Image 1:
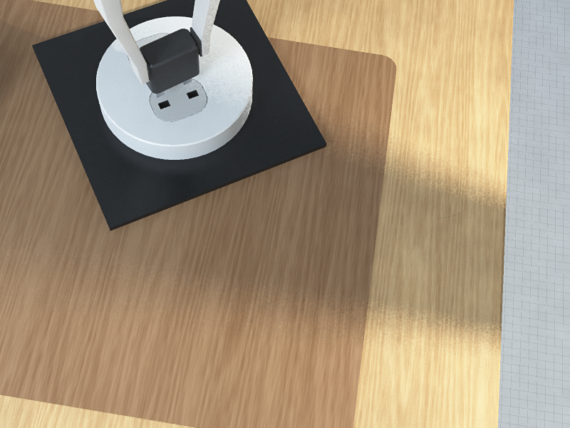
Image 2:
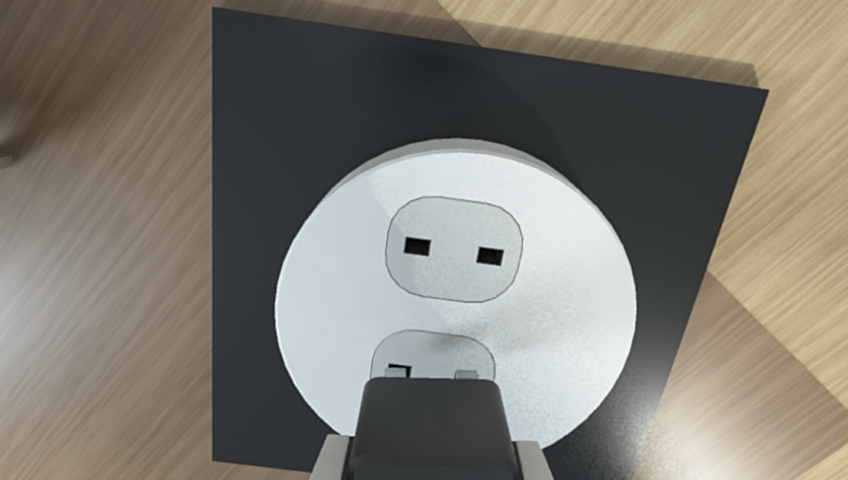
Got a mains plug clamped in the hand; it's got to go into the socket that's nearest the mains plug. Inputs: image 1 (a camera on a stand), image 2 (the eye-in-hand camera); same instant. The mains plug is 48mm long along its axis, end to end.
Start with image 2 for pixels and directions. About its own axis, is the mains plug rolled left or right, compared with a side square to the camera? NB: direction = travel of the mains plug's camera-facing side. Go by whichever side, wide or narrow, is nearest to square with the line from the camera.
right
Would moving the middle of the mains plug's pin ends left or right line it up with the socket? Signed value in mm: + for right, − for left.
0.6
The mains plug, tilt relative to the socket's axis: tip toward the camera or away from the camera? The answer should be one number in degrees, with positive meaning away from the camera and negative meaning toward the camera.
0.8
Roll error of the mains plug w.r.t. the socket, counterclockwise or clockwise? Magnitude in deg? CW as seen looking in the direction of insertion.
counterclockwise, 6.5 deg
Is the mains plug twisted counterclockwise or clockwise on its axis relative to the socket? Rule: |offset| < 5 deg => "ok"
counterclockwise
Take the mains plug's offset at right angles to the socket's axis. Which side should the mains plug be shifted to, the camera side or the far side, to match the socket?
The far side, 5.8 mm.
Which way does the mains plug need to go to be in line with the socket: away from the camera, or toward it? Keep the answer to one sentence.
It needs to go away from the camera.
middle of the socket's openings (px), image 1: (178, 99)
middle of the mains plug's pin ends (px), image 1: (173, 88)
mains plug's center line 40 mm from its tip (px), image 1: (169, 54)
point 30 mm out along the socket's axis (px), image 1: (175, 75)
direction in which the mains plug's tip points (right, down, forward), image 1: [-0.05, 0.45, 0.89]
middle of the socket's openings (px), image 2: (432, 375)
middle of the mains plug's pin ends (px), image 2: (430, 373)
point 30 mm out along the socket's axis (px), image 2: (433, 440)
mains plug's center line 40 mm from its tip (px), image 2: (432, 469)
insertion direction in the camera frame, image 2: [0.01, -0.34, 0.94]
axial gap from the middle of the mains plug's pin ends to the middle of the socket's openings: 7.4 mm
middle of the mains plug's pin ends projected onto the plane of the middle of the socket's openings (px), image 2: (430, 360)
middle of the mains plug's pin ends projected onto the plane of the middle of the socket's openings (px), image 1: (173, 94)
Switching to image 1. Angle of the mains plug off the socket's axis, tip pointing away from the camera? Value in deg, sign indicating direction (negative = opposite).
-0.9
